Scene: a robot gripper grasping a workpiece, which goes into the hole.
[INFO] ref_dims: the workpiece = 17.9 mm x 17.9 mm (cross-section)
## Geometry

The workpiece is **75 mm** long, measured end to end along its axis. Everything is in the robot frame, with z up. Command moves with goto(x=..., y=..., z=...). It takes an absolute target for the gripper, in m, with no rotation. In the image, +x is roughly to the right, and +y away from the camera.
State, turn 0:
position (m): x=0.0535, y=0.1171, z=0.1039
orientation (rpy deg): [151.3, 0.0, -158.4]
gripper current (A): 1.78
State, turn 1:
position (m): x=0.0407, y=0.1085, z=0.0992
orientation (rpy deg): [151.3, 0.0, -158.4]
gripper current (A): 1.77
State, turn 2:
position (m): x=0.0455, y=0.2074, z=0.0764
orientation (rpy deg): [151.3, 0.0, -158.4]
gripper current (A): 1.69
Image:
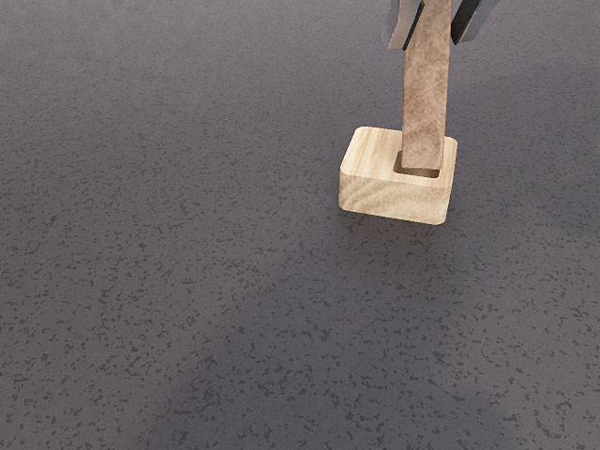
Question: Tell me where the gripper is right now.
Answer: x=0.0455, y=0.2074, z=0.0764

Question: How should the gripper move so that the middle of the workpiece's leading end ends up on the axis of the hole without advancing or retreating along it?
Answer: goto(x=0.0437, y=0.2109, z=0.0764)
